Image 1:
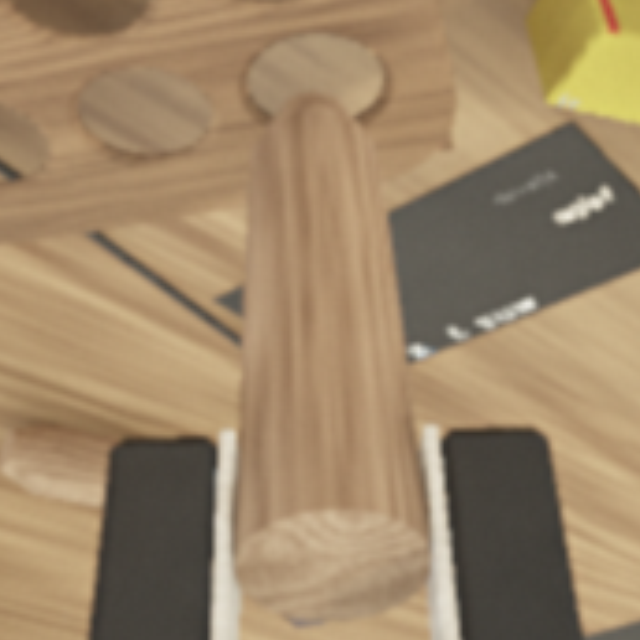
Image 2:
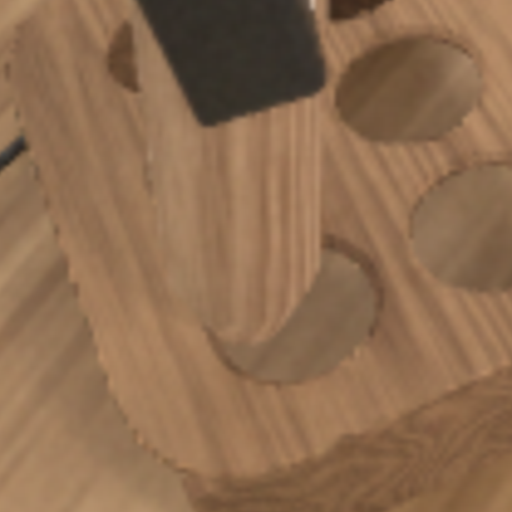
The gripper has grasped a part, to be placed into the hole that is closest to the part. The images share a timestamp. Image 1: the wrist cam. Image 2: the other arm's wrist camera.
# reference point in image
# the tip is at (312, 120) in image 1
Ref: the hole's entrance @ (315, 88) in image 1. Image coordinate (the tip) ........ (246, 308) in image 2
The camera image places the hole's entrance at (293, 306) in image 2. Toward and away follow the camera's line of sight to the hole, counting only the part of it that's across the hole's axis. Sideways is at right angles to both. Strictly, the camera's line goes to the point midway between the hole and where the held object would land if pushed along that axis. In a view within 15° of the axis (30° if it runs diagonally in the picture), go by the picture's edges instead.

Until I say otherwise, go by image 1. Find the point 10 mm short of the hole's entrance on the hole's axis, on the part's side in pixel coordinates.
(317, 144)
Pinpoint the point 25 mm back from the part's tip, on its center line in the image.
(318, 245)
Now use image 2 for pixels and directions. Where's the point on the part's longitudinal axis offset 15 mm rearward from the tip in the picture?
(240, 228)
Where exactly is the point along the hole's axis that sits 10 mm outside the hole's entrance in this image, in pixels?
(273, 257)
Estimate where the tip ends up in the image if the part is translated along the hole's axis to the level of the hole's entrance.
(248, 313)
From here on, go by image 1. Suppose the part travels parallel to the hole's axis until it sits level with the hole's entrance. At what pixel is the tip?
(312, 114)
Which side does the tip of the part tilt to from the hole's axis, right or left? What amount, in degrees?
1° left
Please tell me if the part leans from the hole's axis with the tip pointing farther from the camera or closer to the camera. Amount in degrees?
11° farther
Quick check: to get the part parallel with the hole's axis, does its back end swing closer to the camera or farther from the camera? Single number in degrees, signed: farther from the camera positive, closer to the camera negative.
11
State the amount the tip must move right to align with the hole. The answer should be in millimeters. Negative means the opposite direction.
0.6
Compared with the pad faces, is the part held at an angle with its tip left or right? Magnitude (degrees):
1° left
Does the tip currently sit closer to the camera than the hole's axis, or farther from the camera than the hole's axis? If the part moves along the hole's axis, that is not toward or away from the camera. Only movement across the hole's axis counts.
Farther
